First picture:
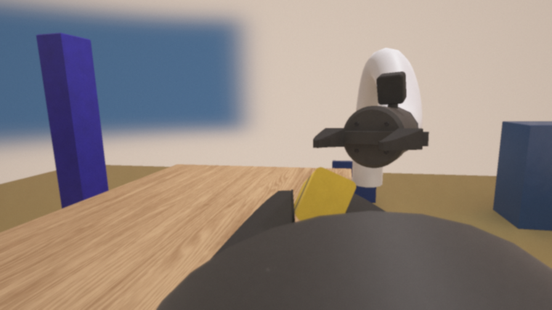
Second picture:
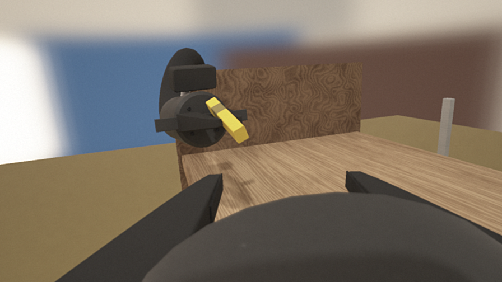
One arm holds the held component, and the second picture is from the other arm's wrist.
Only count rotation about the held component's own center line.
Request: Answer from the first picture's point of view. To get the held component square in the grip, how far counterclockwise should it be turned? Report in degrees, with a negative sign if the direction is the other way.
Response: 26
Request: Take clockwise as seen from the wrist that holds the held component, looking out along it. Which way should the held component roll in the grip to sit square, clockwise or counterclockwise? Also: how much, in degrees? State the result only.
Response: Counterclockwise, 26°
